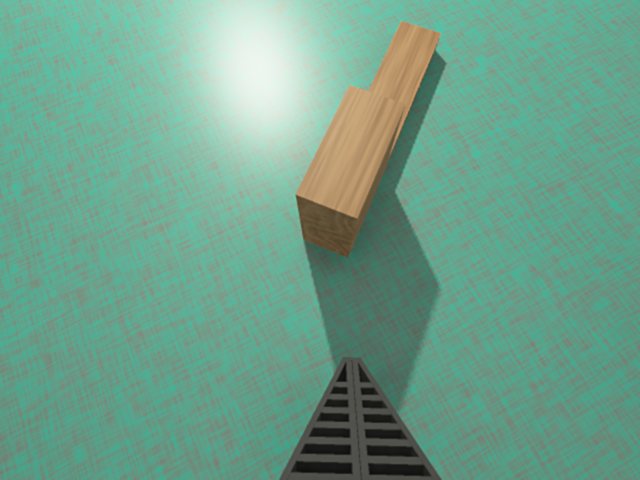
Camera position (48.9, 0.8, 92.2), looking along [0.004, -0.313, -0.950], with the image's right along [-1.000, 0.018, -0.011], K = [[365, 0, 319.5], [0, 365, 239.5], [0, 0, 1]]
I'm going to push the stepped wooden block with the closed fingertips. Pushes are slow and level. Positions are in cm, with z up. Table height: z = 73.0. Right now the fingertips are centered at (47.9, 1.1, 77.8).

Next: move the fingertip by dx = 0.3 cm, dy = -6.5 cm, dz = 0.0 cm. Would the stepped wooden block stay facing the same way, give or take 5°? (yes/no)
yes

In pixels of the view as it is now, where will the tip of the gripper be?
(336, 206)
